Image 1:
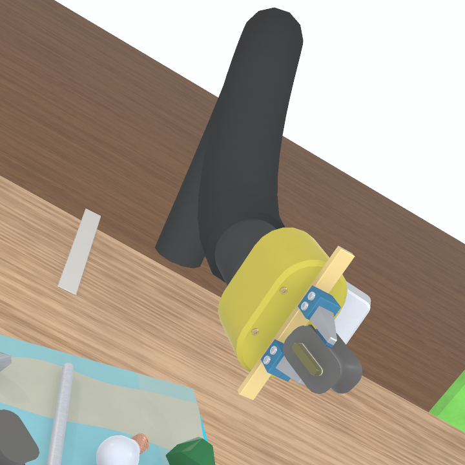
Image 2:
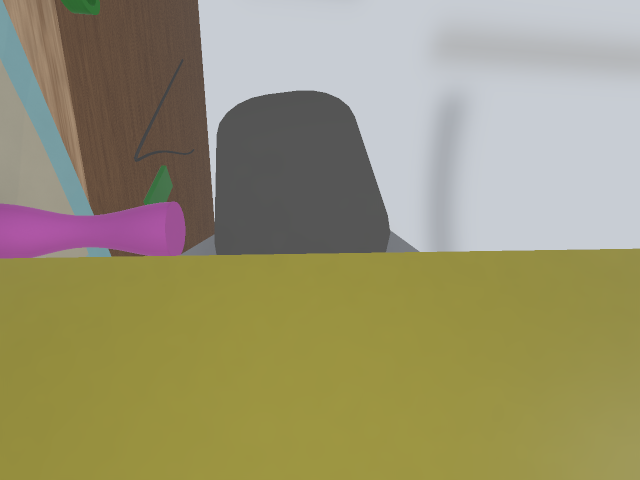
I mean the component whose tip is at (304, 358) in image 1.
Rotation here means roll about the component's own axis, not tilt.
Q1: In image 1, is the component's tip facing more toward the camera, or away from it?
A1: Toward

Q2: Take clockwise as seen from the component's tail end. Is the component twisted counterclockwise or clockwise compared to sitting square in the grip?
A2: Counterclockwise

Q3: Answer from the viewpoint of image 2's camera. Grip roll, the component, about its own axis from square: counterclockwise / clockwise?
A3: Counterclockwise

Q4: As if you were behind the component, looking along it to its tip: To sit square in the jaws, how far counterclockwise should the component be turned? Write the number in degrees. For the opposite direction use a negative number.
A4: -9
